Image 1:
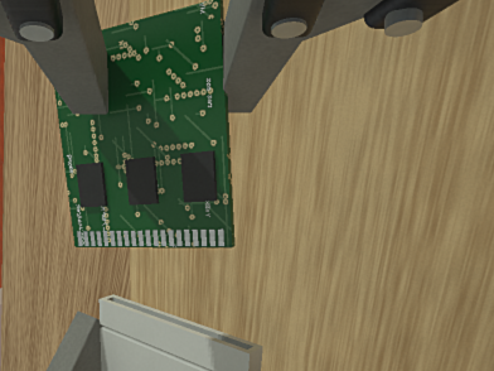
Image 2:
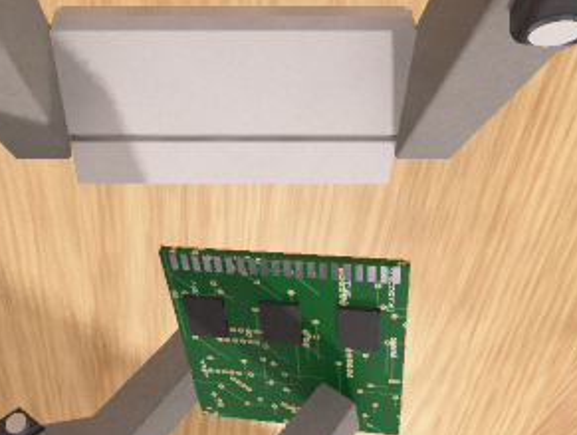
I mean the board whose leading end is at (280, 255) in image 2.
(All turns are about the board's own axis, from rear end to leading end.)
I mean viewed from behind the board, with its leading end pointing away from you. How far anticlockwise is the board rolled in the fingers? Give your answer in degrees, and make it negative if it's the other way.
-29
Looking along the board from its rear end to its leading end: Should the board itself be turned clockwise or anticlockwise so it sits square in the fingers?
anticlockwise
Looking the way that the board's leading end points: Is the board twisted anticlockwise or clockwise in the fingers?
clockwise
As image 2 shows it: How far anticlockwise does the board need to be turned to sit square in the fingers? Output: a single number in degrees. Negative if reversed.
-29
